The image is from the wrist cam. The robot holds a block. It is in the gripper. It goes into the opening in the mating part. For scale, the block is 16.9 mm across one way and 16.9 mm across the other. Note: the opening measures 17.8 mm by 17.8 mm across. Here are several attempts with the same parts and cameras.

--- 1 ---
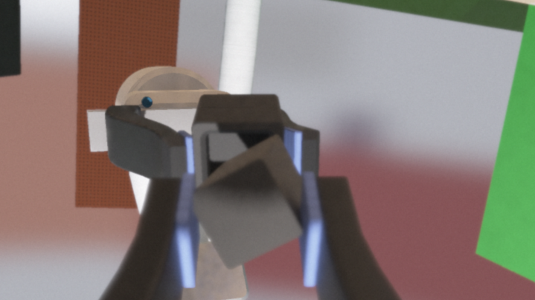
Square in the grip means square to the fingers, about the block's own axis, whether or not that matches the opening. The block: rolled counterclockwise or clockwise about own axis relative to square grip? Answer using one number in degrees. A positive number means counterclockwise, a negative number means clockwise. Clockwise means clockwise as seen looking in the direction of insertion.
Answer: 29
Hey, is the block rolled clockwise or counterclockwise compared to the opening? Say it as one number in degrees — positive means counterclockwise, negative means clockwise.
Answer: 30
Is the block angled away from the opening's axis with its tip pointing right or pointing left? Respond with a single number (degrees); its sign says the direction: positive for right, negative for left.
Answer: 7
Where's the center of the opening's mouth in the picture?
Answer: [238, 165]
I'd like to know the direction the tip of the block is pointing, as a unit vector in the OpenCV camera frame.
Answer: [0.12, -0.25, 0.96]

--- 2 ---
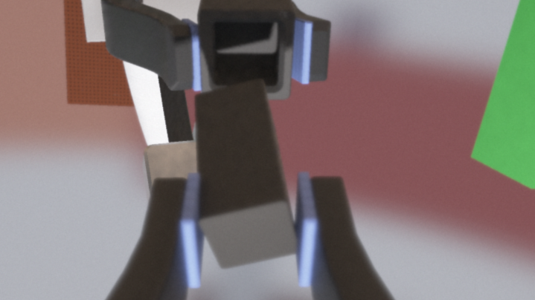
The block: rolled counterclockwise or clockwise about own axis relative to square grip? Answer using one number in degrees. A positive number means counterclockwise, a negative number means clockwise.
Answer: 13
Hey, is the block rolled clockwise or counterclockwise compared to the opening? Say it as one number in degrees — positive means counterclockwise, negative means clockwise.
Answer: 14
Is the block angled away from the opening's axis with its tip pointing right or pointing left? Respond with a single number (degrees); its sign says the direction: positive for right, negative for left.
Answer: -5
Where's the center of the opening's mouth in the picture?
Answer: [246, 57]
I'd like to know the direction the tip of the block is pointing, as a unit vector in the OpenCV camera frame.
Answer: [-0.10, -0.74, 0.66]

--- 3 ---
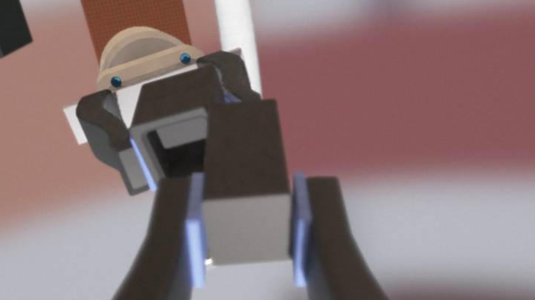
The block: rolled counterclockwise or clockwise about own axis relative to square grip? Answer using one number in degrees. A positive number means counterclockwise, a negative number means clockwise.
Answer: 4
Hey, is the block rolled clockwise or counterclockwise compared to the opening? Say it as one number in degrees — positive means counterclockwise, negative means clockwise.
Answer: -11
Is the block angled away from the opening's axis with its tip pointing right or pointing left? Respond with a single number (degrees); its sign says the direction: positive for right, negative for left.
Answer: 1
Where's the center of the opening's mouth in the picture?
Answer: [185, 152]
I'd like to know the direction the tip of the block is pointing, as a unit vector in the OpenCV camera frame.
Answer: [-0.04, -0.62, 0.78]

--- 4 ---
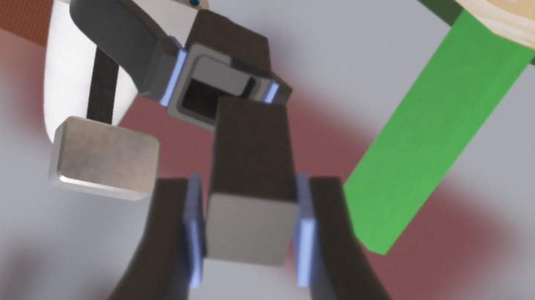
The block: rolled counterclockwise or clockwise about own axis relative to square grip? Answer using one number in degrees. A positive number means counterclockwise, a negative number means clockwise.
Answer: -10
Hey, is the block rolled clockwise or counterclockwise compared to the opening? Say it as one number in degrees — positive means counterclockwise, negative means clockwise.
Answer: 15
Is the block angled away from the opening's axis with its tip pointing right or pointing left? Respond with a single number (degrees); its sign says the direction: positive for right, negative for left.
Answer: 0
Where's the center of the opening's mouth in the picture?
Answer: [218, 95]
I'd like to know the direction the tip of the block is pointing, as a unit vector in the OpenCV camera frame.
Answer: [-0.02, -0.63, 0.78]

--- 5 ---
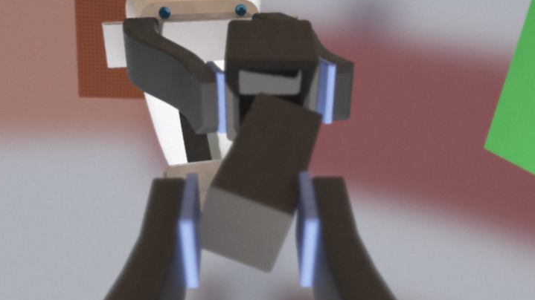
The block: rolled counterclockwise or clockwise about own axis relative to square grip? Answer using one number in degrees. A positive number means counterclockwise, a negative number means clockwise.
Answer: -15
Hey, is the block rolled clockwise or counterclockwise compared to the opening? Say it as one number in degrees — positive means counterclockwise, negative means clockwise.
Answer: -15
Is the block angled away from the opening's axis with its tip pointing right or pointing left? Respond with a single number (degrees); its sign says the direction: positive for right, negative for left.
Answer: 14
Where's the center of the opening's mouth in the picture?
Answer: [271, 103]
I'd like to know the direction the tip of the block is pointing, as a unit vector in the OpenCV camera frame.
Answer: [0.24, -0.62, 0.75]

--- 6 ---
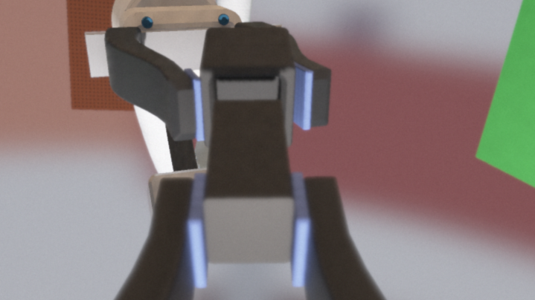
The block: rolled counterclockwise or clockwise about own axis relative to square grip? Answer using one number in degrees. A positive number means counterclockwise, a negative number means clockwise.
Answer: 0
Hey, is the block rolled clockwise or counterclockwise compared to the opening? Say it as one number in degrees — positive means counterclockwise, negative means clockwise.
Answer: 0
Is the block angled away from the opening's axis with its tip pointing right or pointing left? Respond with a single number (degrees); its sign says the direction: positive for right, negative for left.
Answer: 0
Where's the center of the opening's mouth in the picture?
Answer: [248, 109]
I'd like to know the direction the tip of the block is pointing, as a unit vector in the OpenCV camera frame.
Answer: [-0.02, -0.63, 0.78]

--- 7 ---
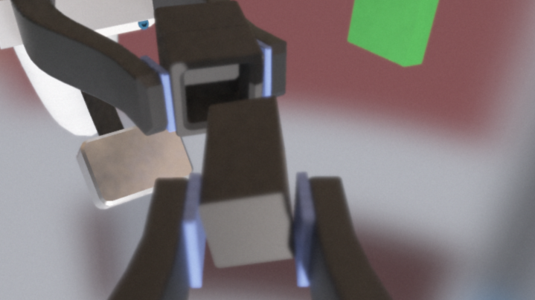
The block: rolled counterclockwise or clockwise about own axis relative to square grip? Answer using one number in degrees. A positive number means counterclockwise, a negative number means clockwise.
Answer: 10
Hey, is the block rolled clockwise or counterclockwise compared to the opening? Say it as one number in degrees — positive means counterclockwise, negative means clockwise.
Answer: 11
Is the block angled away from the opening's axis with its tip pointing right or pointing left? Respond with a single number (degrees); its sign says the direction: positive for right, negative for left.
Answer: 11
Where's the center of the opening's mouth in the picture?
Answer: [218, 97]
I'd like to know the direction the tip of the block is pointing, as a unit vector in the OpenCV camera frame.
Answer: [-0.02, -0.63, 0.78]
